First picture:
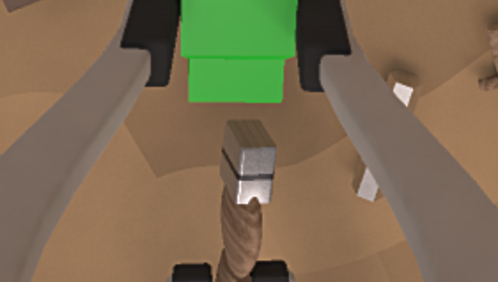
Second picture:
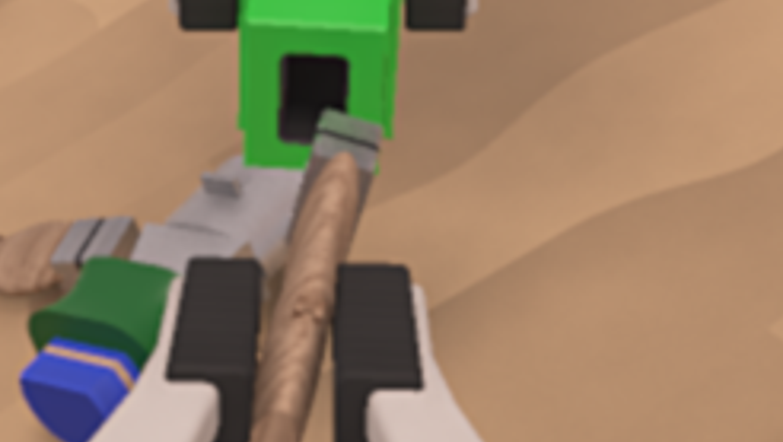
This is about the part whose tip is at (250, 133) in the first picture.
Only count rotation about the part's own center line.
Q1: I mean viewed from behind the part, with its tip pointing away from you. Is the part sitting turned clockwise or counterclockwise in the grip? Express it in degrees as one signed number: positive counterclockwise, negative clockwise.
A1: -13.2
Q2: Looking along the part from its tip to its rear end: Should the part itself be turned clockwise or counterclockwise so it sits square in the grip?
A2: clockwise
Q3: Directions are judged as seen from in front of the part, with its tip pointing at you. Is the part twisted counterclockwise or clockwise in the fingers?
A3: counterclockwise
